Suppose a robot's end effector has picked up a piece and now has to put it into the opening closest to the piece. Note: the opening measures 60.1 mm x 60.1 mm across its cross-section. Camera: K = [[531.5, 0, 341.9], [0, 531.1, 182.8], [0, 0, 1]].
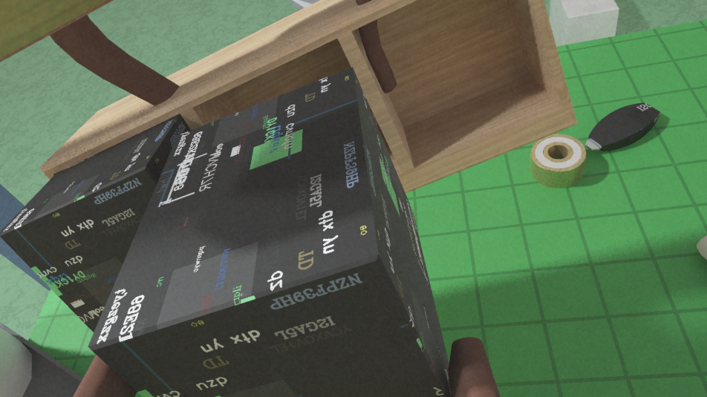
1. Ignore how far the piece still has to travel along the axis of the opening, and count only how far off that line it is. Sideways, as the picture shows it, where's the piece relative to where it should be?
Too far right
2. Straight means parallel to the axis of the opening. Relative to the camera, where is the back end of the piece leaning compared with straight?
Away from the camera
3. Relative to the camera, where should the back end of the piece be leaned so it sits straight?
Toward the camera
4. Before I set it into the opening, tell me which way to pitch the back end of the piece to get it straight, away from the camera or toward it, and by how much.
Toward the camera by 5°
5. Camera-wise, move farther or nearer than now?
Farther
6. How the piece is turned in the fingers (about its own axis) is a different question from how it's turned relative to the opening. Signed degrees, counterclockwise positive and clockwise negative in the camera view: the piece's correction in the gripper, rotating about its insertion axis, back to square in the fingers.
-23°
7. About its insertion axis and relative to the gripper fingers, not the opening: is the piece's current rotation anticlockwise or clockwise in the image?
anticlockwise
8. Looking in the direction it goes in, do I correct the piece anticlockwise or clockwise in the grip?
clockwise
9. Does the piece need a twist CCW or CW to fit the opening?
It needs a 3° twist CCW.
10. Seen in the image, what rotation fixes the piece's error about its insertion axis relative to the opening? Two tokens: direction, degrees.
anticlockwise 3
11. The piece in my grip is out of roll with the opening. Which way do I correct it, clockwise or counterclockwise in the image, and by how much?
Counterclockwise, by 3°.
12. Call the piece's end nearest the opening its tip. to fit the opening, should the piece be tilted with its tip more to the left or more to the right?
right
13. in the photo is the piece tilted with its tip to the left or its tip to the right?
left
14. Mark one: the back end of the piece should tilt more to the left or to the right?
left
